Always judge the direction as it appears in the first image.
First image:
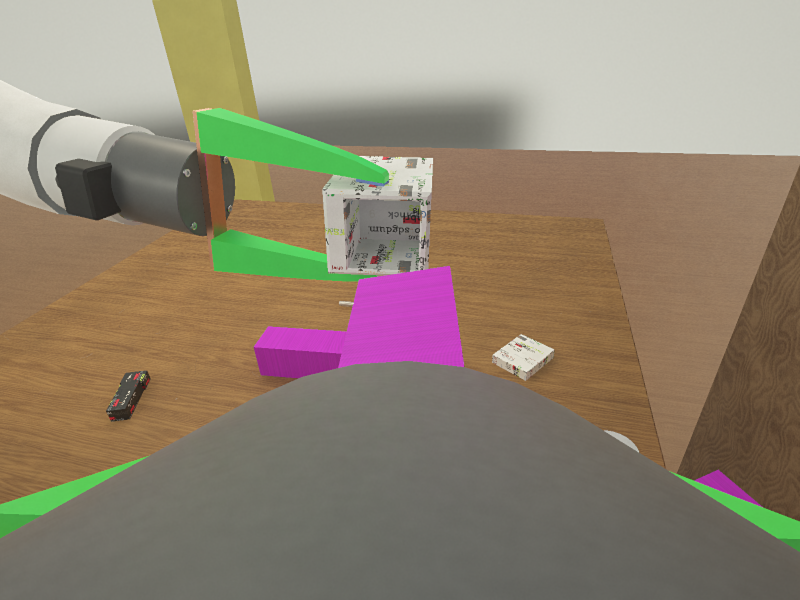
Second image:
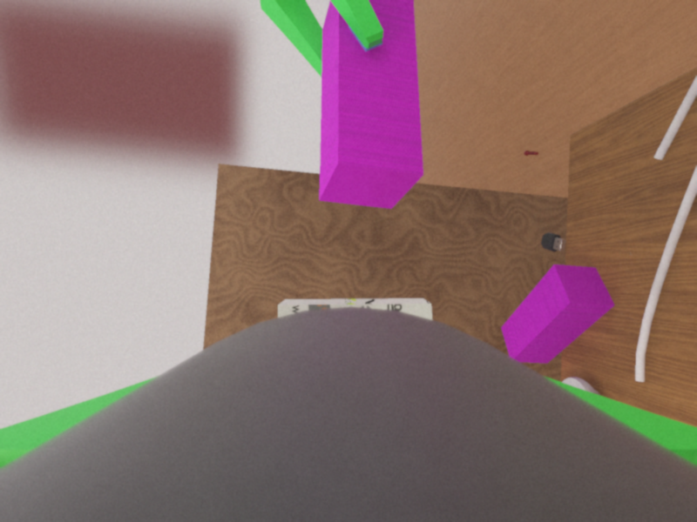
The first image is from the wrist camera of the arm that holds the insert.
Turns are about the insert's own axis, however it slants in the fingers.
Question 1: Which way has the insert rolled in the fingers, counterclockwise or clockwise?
Counterclockwise
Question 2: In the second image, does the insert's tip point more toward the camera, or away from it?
Toward
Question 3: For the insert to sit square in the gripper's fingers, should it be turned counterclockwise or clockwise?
Clockwise
